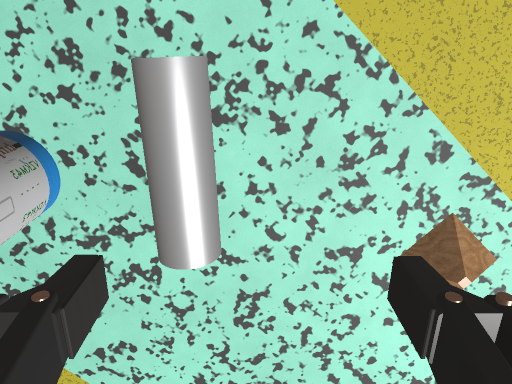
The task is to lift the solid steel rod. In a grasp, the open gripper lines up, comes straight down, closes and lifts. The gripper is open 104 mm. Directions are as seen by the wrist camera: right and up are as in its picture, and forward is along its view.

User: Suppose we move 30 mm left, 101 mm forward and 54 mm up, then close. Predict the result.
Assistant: It's held firmly, and lifts cleanly.

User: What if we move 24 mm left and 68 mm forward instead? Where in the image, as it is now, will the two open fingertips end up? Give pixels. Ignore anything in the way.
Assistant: (111, 248) and (301, 249)

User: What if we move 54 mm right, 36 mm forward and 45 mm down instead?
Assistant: (255, 357) and (479, 357)

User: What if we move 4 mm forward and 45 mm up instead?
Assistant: (111, 155) and (385, 157)

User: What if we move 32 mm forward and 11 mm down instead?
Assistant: (135, 284) and (364, 285)

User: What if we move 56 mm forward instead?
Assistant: (149, 252) and (351, 253)

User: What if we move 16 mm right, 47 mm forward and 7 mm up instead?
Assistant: (177, 240) and (388, 241)

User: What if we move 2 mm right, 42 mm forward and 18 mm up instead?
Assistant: (144, 219) and (362, 220)
